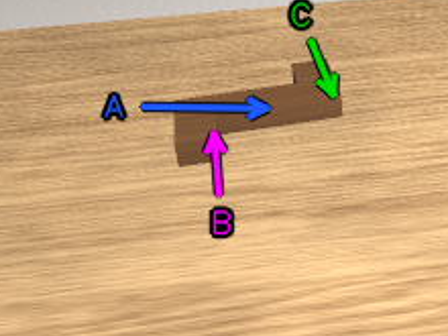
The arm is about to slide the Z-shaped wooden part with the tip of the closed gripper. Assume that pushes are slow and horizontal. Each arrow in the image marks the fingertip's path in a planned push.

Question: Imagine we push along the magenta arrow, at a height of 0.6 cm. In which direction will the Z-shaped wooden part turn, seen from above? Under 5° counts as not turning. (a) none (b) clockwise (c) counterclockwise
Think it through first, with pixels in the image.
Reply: The push goes from (218, 194) to (214, 134).
In the image, it goes mostly up.
The center of mass is at (258, 108).
The push's line passes left of the center of mass.
Pushing up, left of the center of mass, turns it clockwise.
Answer: b
